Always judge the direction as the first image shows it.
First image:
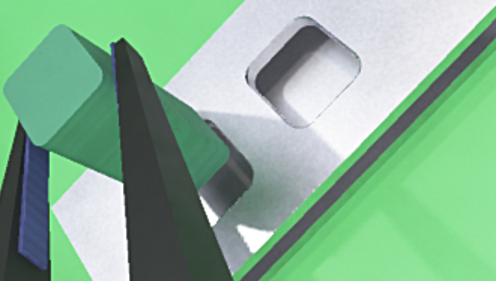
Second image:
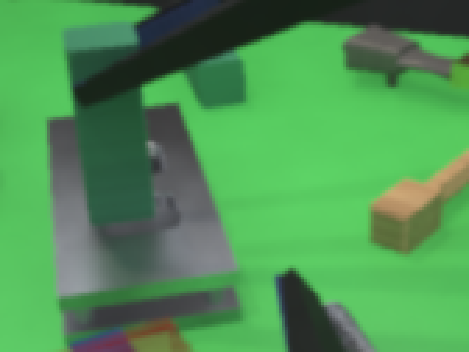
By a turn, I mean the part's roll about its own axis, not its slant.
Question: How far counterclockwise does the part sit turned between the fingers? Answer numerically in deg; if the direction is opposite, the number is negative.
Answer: 13.0
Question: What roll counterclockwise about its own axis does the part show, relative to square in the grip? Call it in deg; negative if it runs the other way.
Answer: 13.0
